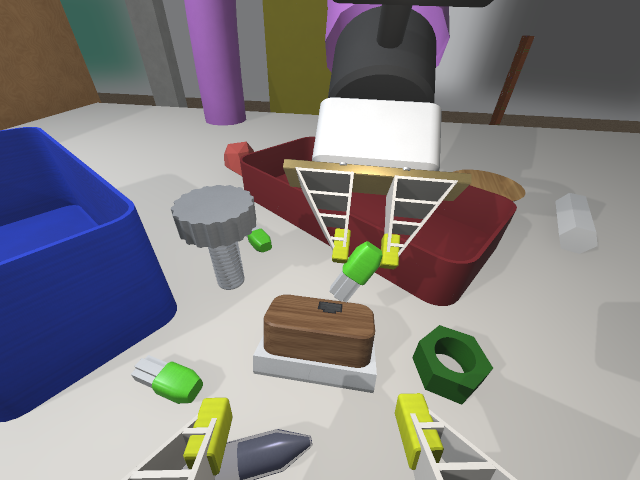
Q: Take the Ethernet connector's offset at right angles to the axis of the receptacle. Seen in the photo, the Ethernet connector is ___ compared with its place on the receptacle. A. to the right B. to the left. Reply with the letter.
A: A

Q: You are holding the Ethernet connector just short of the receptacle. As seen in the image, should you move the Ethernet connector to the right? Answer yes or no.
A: No

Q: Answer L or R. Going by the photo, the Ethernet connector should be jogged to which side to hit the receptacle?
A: L

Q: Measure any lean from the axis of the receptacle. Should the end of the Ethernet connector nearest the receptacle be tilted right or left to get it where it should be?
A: right
